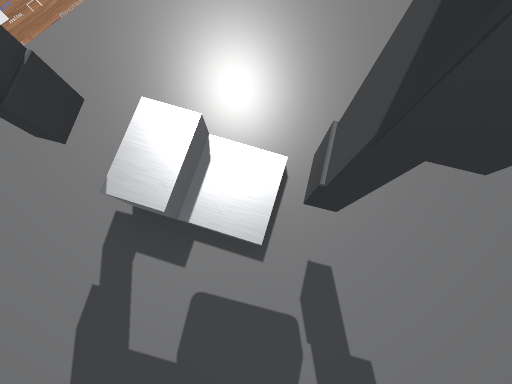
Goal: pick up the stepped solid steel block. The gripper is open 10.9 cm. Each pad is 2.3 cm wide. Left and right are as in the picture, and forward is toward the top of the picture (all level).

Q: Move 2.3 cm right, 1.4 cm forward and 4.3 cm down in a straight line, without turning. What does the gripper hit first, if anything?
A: The stepped solid steel block
